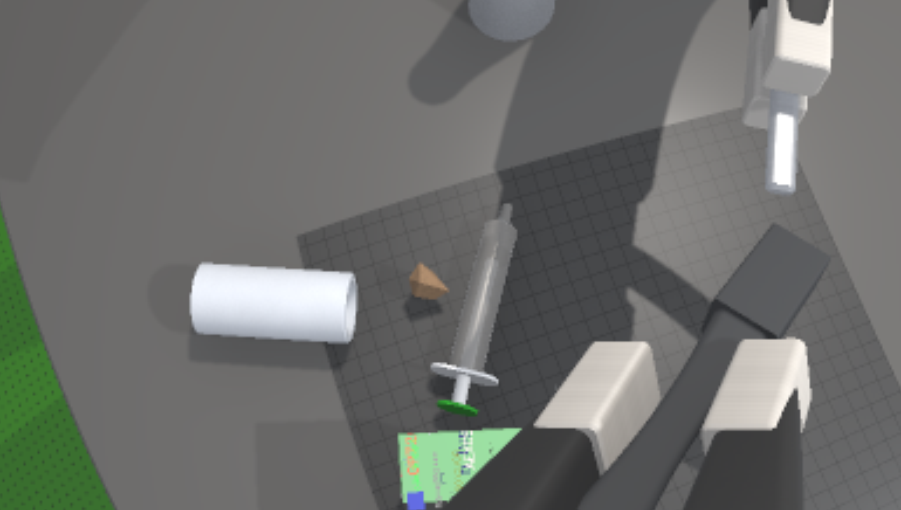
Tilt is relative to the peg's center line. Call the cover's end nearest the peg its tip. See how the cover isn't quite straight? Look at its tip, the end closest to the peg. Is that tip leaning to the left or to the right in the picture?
Right
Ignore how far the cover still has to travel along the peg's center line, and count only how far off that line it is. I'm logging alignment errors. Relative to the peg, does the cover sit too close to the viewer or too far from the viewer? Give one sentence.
It sits too close to the viewer.
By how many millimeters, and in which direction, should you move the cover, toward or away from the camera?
3 mm away from the camera
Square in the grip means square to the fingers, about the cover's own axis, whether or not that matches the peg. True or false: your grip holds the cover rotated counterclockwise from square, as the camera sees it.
False
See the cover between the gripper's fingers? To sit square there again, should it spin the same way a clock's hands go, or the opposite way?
It should spin the opposite way to a clock's hands, by 29°.
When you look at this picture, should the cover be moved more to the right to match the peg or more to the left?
left
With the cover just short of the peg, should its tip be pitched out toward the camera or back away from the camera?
Out toward the camera
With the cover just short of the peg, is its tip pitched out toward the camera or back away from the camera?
Back away from the camera
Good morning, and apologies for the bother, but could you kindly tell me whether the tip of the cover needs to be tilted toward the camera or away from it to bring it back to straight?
Toward
